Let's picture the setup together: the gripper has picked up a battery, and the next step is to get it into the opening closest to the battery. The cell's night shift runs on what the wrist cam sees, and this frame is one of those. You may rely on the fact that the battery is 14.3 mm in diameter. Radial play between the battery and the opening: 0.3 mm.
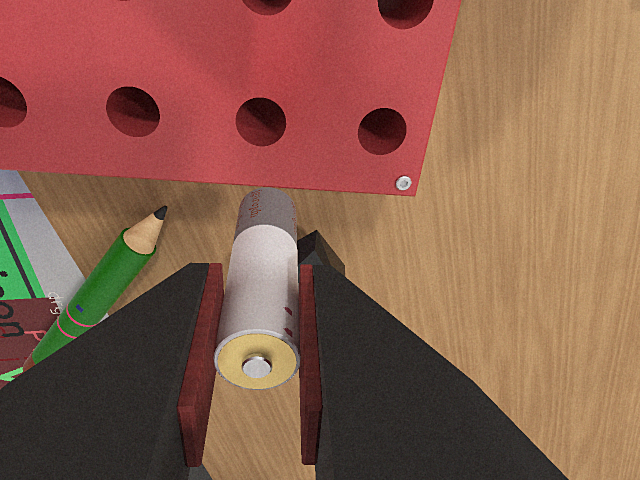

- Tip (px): [267, 211]
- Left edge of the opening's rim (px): [235, 119]
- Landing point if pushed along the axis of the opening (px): [271, 158]
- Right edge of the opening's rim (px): [286, 125]
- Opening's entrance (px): [260, 122]
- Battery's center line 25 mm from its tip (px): [263, 271]
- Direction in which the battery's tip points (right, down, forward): [-0.06, -0.55, 0.84]
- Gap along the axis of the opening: 33.6 mm
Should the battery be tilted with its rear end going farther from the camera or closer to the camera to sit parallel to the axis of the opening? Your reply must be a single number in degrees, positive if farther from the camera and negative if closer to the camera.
0
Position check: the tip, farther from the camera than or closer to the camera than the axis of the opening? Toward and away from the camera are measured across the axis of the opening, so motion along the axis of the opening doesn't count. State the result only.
Farther
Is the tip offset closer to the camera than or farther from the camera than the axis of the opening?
Farther
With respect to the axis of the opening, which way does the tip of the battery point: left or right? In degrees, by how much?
0°
